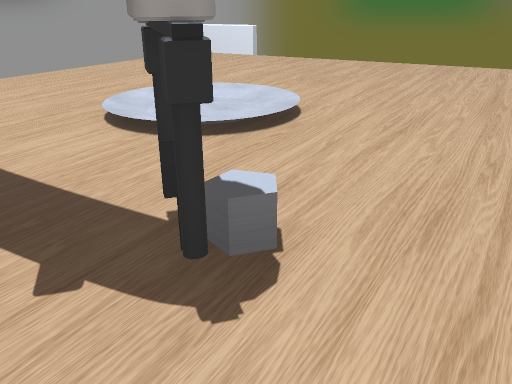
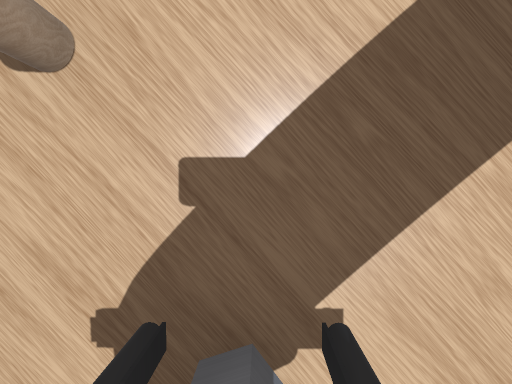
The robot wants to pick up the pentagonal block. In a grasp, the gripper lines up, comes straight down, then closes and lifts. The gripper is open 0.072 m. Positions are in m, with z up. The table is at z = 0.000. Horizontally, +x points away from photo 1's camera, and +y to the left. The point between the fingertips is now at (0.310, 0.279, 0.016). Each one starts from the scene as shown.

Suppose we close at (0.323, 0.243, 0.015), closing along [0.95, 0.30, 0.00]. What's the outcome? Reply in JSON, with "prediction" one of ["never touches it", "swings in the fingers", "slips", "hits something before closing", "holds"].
{"prediction": "holds"}

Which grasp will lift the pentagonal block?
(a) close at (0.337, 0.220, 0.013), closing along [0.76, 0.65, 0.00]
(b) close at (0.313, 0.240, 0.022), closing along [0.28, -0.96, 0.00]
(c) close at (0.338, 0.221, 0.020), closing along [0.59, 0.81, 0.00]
(b)

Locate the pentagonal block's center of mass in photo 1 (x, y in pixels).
(243, 210)

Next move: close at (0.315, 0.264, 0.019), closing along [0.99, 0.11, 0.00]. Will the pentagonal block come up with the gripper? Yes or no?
No

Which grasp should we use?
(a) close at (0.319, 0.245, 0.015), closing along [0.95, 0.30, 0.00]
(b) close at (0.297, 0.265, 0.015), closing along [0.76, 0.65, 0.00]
(a)

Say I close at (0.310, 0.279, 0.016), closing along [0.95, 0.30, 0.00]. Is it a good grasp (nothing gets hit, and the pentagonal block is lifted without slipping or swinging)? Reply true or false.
false

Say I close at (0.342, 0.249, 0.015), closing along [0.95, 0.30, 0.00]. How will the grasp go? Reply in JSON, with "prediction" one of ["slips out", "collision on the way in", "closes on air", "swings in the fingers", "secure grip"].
{"prediction": "collision on the way in"}

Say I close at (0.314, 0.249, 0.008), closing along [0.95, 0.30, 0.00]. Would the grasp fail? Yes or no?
No

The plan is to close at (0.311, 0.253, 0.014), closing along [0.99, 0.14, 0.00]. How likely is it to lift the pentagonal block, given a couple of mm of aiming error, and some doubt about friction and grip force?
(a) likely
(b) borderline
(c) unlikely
a

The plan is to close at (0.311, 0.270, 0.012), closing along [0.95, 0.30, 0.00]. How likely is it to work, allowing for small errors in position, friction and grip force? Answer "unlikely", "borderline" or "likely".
unlikely

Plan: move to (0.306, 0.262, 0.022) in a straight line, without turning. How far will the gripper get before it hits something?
All the way

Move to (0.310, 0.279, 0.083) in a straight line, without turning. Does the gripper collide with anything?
No.
